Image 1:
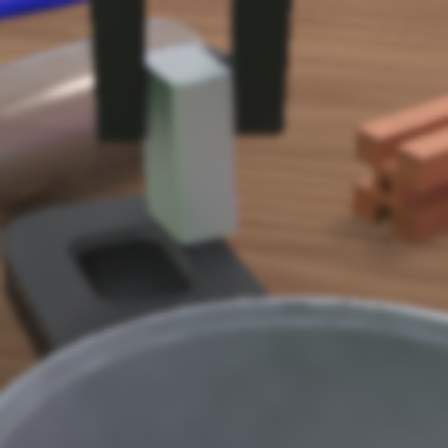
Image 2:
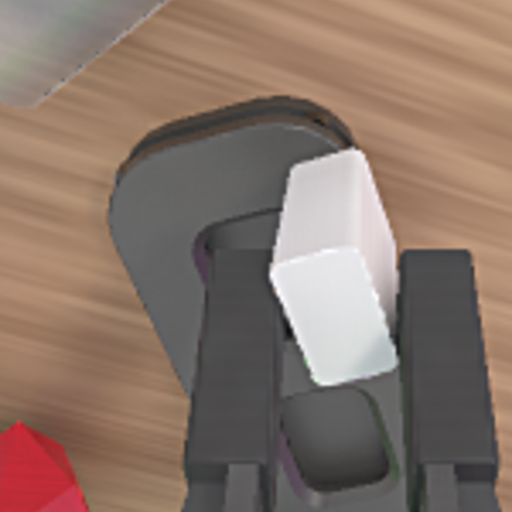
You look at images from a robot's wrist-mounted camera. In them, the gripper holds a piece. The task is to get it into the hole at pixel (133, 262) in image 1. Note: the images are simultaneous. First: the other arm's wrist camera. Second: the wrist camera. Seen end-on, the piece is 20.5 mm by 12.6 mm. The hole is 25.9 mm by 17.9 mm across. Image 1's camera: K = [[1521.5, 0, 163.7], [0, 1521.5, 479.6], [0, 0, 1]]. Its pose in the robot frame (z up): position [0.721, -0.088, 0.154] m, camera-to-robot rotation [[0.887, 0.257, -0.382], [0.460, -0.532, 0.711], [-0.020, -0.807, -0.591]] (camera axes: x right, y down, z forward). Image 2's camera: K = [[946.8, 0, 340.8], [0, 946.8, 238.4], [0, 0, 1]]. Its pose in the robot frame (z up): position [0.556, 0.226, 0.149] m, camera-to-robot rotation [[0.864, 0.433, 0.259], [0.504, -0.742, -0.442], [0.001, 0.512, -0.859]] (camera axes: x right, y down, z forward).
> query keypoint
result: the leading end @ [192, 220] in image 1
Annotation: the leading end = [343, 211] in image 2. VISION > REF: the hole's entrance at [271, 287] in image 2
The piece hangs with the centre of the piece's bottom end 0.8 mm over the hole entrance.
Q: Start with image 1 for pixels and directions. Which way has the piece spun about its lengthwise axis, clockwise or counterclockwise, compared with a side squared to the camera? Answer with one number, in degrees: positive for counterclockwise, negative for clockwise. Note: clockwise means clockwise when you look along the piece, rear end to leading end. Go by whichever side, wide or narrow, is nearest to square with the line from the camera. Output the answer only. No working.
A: +21

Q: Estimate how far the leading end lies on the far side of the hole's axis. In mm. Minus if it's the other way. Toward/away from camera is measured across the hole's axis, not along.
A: +16

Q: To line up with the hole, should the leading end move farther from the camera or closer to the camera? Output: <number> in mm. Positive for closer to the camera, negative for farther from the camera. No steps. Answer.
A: +16
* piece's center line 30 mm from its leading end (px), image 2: [336, 310]
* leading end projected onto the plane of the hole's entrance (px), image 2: [343, 209]
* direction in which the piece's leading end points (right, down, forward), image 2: [0.03, -0.47, 0.88]
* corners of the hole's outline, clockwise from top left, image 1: [70, 241], [155, 226], [199, 285], [109, 301]
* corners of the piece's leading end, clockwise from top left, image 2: [286, 167], [361, 145], [398, 254], [327, 273]
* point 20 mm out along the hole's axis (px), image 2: [262, 360]

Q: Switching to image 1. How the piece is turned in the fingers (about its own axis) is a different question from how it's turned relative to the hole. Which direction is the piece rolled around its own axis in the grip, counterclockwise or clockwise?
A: counterclockwise
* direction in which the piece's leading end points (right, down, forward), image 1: [0.06, 0.83, 0.55]

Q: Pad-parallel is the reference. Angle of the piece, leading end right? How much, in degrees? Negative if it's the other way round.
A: +2

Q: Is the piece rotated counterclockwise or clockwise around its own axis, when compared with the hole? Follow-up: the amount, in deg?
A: counterclockwise, 2 deg

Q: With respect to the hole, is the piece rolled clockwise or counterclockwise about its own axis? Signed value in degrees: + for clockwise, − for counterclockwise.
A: -2
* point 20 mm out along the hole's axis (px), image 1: [129, 167]
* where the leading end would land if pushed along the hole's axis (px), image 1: [192, 224]
